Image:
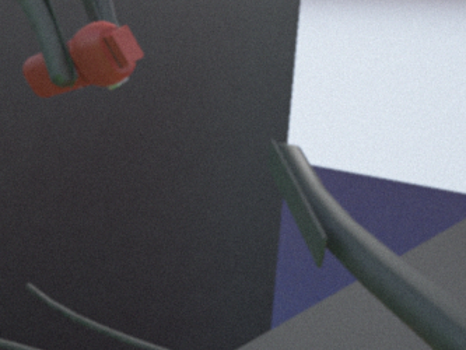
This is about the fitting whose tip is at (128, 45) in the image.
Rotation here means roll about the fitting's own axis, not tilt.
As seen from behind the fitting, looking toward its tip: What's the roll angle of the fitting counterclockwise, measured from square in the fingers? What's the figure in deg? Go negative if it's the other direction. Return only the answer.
-23.6
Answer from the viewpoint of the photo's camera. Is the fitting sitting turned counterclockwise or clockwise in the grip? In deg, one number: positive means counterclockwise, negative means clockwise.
23.6
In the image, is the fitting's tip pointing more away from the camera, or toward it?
toward
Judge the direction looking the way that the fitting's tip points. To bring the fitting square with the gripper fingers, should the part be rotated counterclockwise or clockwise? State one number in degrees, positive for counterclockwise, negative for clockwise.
23.6
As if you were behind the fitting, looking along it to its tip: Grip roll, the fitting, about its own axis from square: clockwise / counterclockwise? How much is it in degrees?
23.6° clockwise
